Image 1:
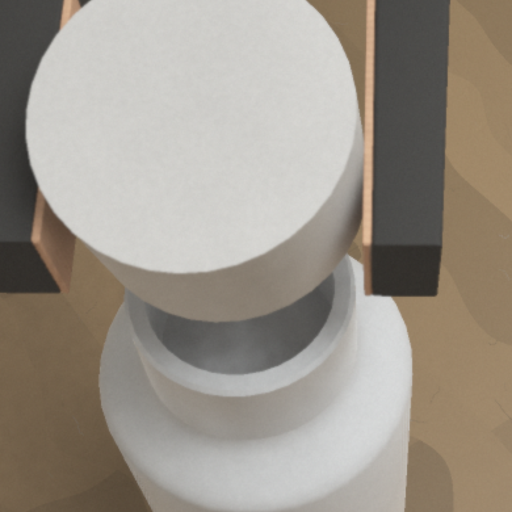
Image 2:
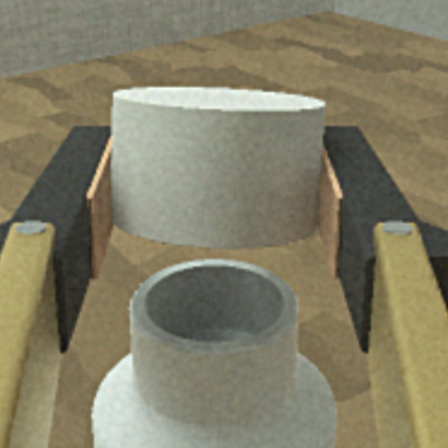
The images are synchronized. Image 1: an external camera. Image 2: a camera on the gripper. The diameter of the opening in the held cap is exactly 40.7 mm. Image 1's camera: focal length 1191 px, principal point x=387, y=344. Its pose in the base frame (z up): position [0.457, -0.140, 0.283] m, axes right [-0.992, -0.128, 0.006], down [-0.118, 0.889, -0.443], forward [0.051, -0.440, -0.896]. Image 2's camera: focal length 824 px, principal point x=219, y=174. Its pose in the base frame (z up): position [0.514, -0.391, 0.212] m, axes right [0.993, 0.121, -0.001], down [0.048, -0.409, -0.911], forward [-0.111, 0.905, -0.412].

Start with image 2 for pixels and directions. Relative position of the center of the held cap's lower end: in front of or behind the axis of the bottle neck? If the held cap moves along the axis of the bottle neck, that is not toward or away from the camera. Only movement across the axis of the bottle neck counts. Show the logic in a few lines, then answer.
Image 2: leading end at x=213, y=220, bottle neck at x=214, y=300
Image 1: leading end at x=225, y=183, bottle neck at x=239, y=288
Let g be the gap along the axis, d the offset away from image 2's camera, and s the offset to the right in image 2
s ≈ 0.0 mm
In image 2 it looks 16.6 mm out along the axis: 0.84 g + 0.54 d = 16.6
In image 1 it looks 16.0 mm out along the axis: 0.5 g - 0.84 d + 0.21 s = 16.0
Solving: g = 23.1 mm, d = -5.3 mm
Final answer: in front
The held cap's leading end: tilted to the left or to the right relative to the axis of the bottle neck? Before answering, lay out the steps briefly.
Leading end at x=213, y=220
20 mm back along its center line: x=218, y=125
If it were straight, that would be at x=213, y=131
The difference has a component of 4.9 px to the right
At about 4.91 px/mm, that's 4.9 / 4.91 = 1.0 mm
Its top leans asin(1.0 / 20) = 3° that way, so its leading end points to the left
Final answer: left
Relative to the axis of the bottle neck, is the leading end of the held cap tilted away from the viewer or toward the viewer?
toward
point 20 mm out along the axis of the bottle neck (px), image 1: x=225, y=224
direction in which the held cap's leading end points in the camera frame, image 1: [0.04, 0.22, 0.97]
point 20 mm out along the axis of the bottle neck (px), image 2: x=213, y=222
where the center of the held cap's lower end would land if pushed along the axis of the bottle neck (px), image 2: x=214, y=313
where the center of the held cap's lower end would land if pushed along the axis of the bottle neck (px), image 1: x=241, y=261
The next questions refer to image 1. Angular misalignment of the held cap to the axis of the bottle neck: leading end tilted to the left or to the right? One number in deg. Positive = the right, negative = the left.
+6
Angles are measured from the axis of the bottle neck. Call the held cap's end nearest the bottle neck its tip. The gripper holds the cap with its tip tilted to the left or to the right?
The tip is tilted to the right.
